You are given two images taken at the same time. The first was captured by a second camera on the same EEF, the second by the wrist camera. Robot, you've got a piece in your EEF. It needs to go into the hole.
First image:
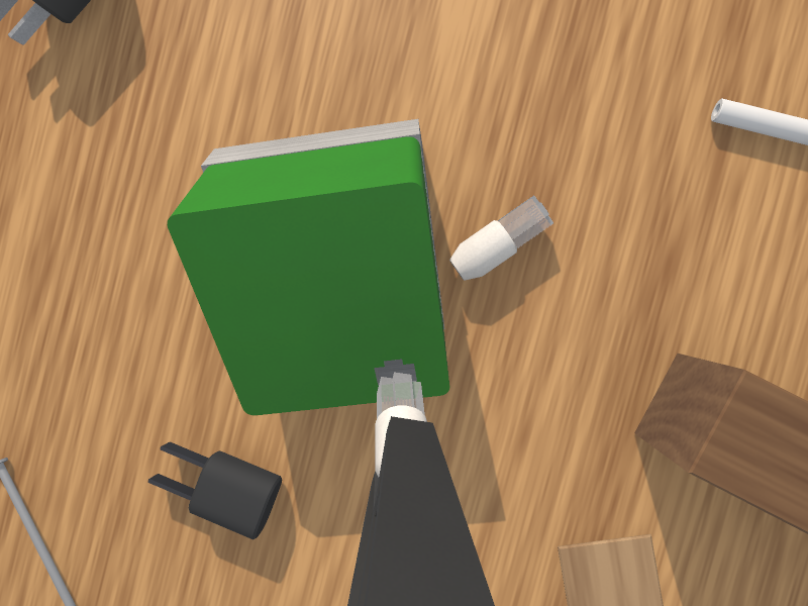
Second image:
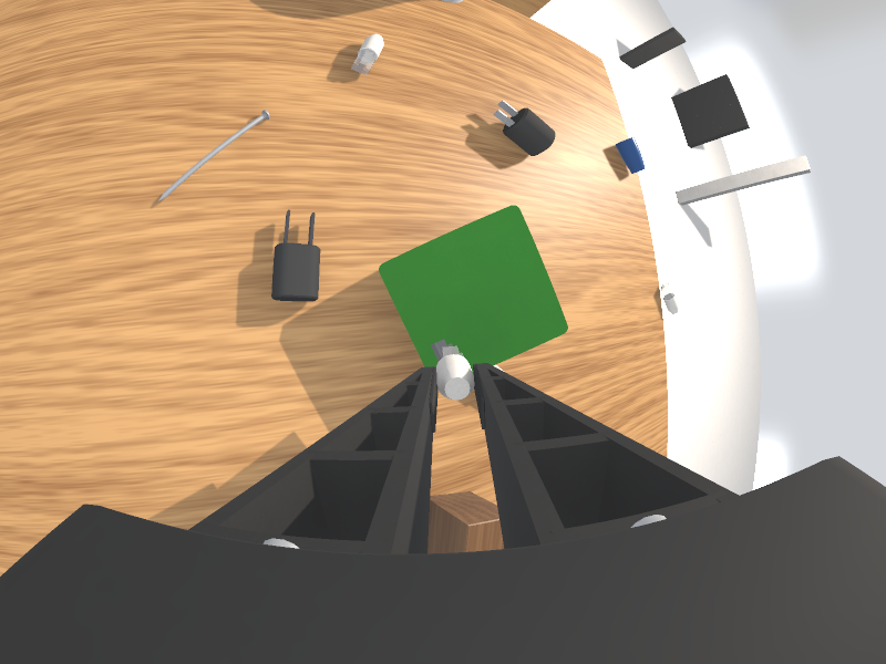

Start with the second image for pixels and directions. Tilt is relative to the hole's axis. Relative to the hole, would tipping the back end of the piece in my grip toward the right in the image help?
No
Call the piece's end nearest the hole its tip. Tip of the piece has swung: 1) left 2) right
1
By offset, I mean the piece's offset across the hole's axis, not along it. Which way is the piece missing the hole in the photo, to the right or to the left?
It's missing it to the right.
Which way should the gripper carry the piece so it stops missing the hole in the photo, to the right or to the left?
It should carry it to the left.
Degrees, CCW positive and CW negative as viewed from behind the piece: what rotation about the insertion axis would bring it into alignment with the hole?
21°
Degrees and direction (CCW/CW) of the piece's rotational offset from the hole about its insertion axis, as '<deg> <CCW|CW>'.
21 CW
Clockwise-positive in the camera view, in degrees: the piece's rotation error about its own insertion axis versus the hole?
21°
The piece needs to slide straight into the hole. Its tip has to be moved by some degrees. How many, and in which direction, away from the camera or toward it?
2 degrees, away from the camera.
